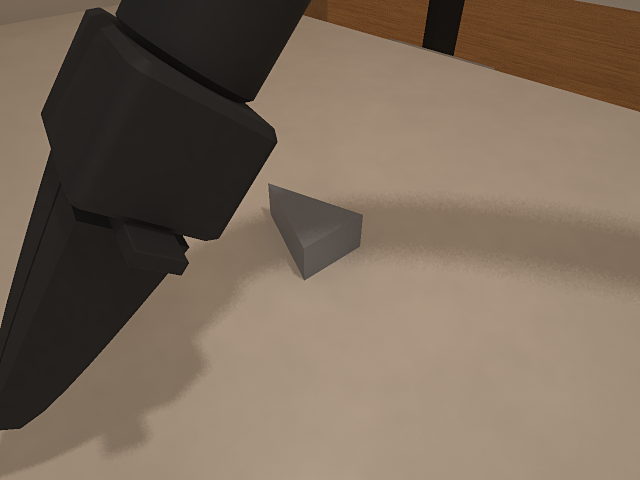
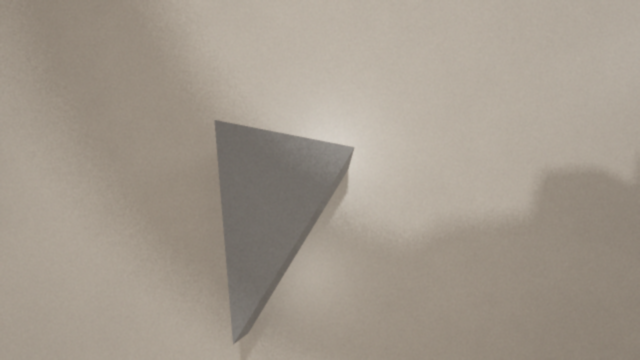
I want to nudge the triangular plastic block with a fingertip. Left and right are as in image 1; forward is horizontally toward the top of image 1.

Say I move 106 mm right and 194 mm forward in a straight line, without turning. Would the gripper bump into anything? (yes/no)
no
